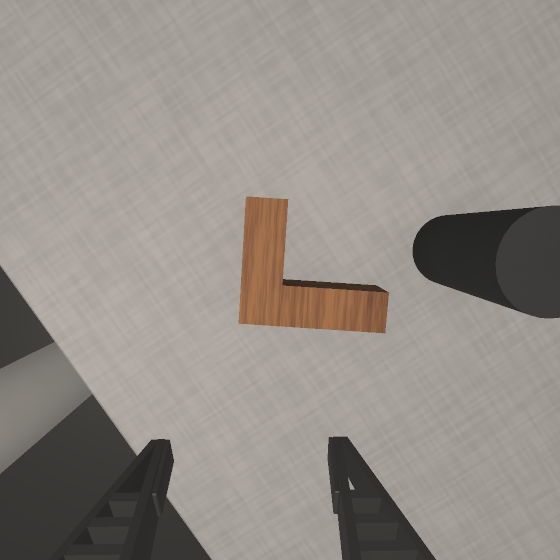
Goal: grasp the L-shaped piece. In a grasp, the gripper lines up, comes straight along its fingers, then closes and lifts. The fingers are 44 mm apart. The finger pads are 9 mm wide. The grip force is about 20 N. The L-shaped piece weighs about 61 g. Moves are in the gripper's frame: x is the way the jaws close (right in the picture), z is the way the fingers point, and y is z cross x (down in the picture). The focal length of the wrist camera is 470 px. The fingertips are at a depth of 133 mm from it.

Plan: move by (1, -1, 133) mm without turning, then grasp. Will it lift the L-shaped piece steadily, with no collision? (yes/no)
no
